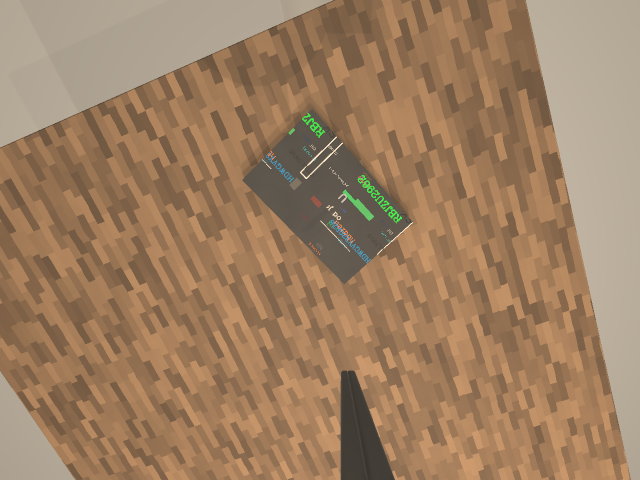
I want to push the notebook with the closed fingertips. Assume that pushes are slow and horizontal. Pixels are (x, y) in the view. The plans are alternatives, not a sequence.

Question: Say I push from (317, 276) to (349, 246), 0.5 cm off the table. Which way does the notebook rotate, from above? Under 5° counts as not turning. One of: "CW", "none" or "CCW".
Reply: CCW

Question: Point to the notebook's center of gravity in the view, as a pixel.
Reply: (328, 201)

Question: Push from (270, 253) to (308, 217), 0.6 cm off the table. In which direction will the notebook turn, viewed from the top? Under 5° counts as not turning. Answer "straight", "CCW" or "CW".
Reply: straight

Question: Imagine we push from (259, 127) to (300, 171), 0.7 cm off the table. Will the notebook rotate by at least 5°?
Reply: No.

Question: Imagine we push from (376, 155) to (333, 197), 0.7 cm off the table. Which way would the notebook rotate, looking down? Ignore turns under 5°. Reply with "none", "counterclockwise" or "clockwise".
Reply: none

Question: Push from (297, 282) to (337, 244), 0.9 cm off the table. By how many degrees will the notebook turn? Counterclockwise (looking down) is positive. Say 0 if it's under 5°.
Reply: 13

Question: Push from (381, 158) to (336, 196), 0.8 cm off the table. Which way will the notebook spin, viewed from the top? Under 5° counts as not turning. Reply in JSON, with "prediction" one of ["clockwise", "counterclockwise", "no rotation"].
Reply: {"prediction": "no rotation"}

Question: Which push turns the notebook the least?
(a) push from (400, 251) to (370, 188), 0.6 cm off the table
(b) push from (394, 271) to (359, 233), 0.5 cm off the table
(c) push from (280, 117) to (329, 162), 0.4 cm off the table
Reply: (b)

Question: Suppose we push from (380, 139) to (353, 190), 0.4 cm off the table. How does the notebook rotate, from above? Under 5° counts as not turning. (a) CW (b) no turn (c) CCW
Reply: a
